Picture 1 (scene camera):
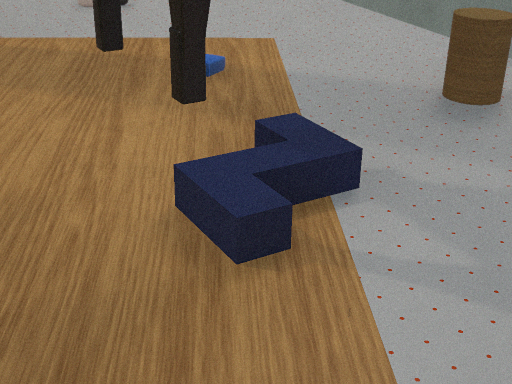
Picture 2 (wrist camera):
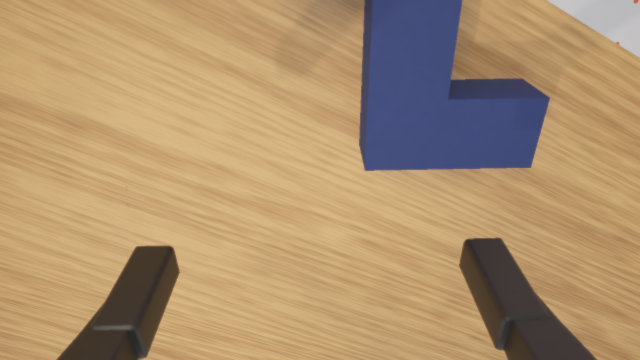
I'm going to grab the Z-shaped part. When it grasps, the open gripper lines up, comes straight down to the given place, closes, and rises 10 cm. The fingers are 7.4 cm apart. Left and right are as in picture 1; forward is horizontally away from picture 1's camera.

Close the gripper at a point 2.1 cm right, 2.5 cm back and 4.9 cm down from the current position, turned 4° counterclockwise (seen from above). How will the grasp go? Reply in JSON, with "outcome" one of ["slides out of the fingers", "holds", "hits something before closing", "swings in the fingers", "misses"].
{"outcome": "hits something before closing"}
